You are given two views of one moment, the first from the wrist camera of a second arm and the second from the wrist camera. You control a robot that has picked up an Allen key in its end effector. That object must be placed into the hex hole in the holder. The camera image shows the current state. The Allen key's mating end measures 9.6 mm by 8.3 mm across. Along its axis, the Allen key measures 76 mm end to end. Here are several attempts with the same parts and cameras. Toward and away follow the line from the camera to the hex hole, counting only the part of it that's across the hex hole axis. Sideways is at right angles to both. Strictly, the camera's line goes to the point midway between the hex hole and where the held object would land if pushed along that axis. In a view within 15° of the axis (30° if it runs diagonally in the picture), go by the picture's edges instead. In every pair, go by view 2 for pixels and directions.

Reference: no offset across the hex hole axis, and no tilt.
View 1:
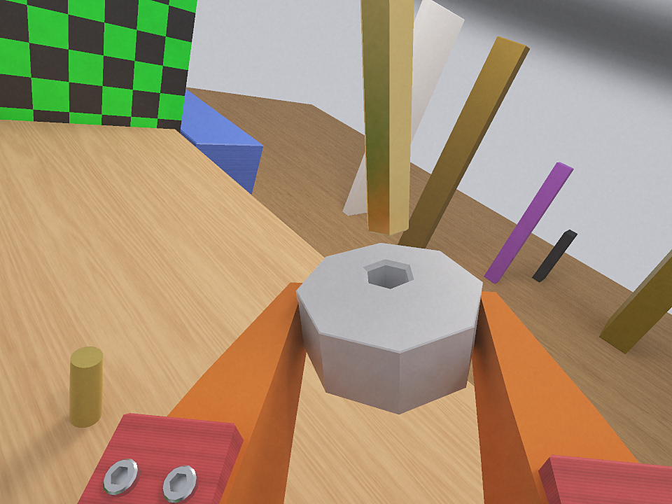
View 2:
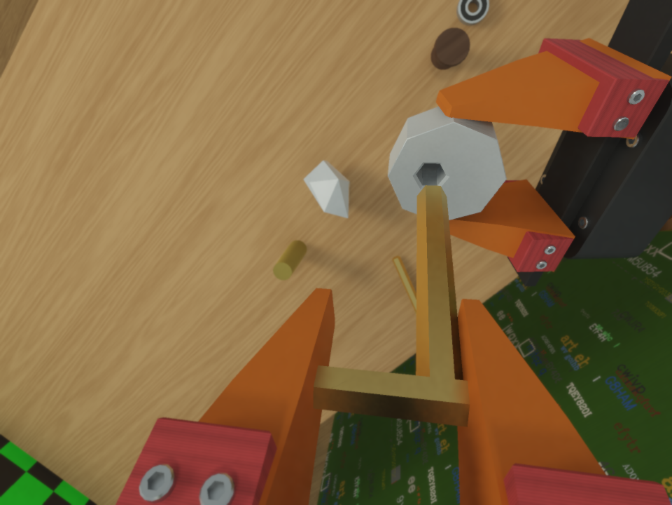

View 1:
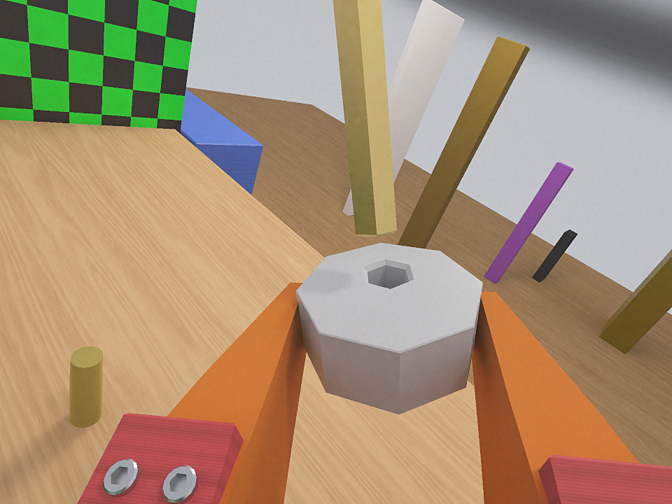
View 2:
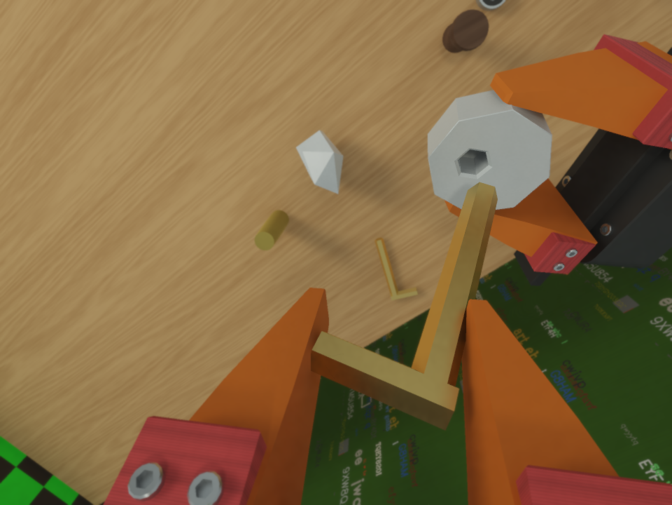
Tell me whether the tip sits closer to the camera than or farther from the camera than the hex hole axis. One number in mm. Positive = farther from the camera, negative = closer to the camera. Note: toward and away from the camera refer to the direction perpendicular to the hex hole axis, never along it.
+3.7
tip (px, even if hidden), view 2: (482,193)
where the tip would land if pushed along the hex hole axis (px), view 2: (479,172)
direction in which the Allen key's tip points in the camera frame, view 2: [0.39, -0.67, 0.63]

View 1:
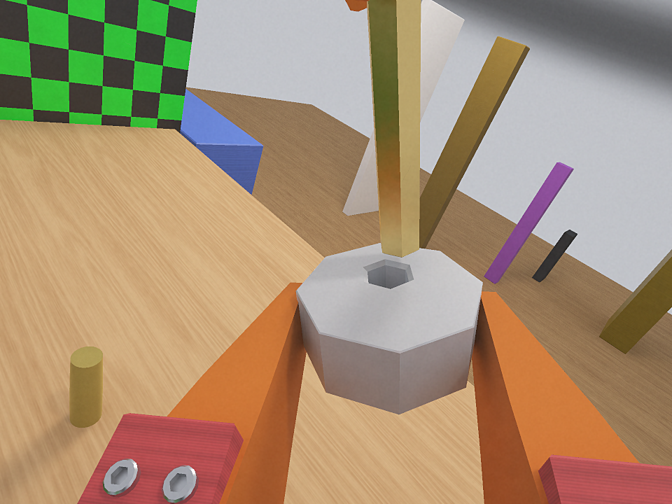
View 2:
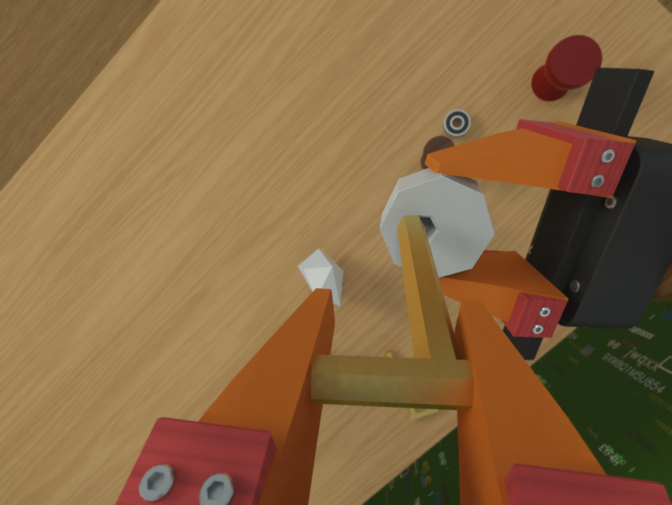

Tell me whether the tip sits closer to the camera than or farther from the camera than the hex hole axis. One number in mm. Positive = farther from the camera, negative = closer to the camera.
-3.6
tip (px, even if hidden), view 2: (410,225)
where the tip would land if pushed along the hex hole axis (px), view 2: (410,221)
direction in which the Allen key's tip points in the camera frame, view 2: [0.07, -0.48, 0.87]

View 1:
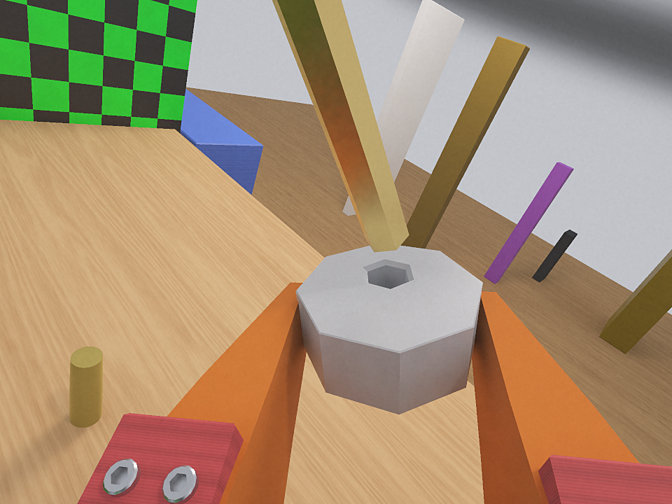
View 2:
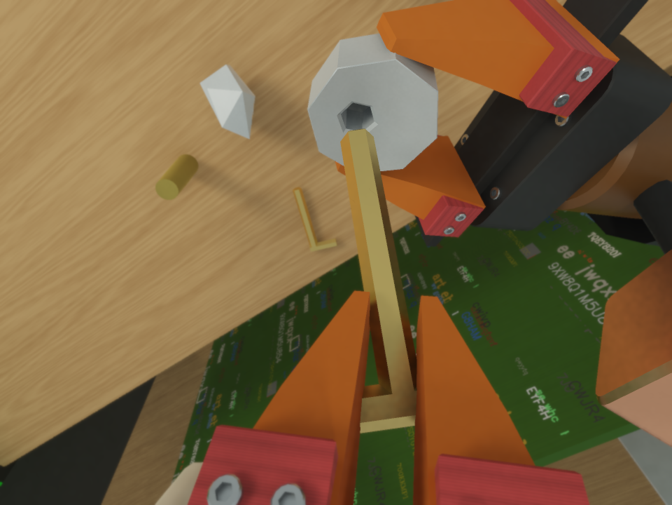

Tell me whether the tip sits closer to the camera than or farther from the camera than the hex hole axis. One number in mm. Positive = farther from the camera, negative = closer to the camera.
-0.1
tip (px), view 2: (356,137)
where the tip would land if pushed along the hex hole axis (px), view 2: (357,119)
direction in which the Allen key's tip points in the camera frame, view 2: [-0.13, -0.94, 0.33]
